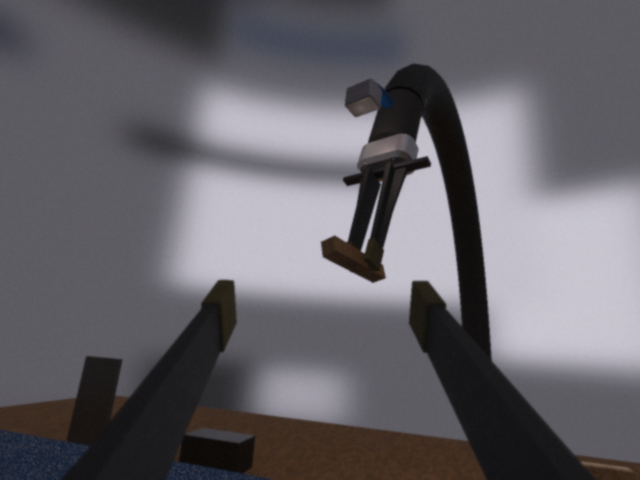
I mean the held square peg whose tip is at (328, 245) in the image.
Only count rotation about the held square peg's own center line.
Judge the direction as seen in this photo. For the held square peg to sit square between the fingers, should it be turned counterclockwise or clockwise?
clockwise

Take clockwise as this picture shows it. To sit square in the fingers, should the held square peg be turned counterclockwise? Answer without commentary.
no

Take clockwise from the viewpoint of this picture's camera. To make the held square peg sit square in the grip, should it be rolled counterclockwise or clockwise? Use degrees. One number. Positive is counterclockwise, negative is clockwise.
-16
